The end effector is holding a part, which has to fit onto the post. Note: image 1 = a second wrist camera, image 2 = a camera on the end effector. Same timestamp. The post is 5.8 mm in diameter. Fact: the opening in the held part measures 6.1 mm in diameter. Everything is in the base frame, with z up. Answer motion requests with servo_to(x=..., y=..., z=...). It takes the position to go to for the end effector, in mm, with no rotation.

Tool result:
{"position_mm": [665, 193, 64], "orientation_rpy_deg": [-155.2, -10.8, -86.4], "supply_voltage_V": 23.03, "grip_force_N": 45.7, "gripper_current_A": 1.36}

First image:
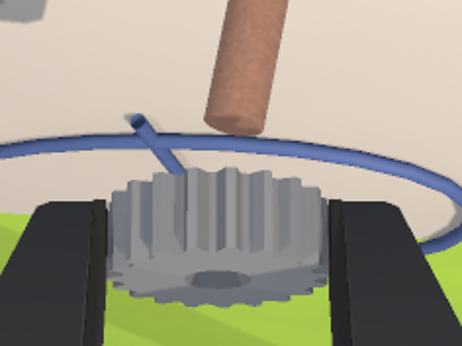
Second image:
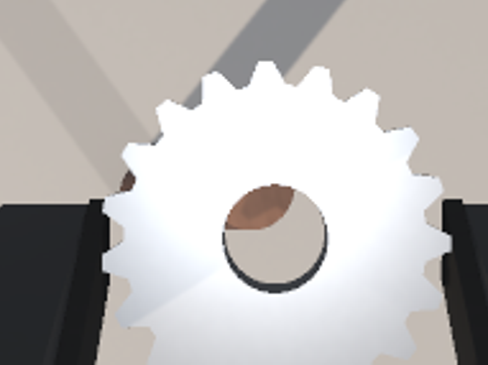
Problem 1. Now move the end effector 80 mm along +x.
servo_to(x=745, y=193, z=64)
